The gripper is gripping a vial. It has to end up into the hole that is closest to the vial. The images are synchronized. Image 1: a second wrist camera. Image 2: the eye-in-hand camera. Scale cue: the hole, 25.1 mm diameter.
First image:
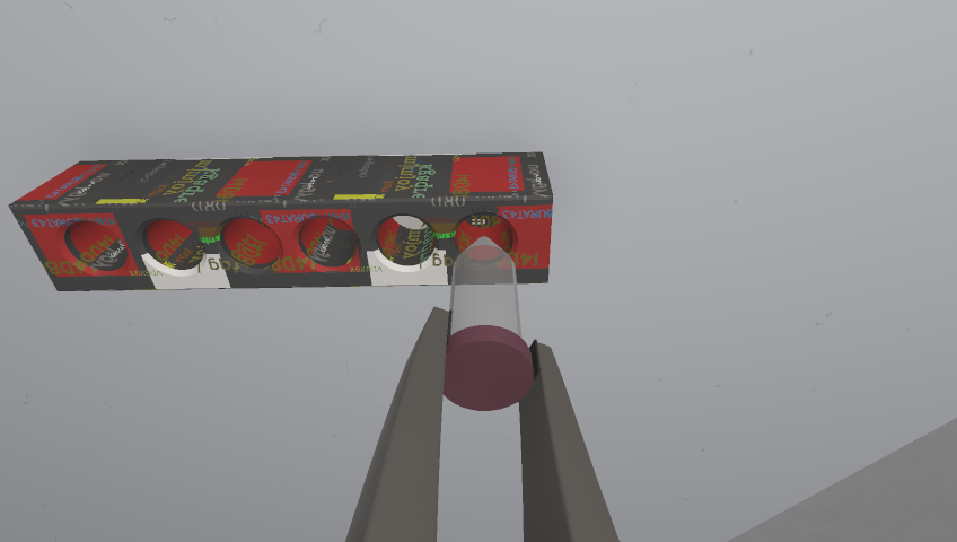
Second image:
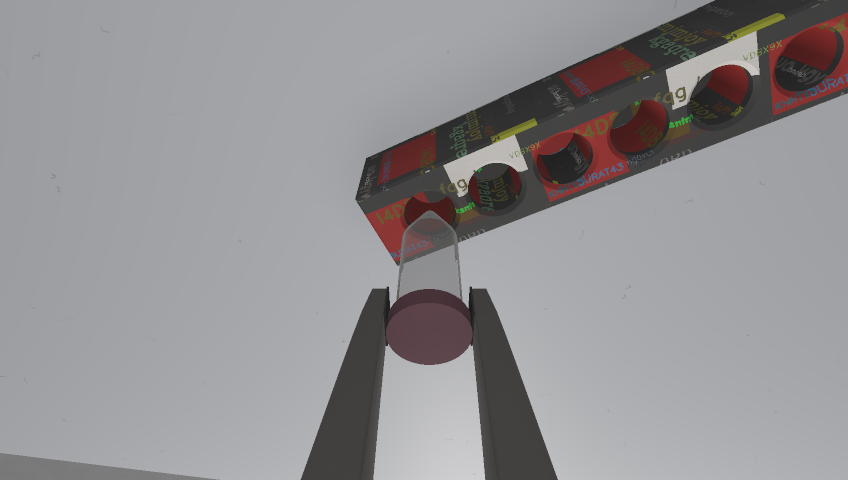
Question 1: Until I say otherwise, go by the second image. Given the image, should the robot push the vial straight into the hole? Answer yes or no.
Yes. It's lined up and straight, so push it straight in.
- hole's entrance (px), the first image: [483, 242]
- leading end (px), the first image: [483, 242]
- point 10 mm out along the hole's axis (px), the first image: [483, 255]
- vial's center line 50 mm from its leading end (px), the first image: [484, 317]
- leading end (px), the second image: [429, 216]
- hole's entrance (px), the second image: [430, 215]
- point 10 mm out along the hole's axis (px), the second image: [430, 227]
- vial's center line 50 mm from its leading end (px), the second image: [429, 282]
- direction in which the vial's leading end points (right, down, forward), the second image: [0.00, -0.56, 0.83]
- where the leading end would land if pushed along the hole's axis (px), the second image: [429, 215]
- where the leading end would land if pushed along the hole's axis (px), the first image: [483, 242]
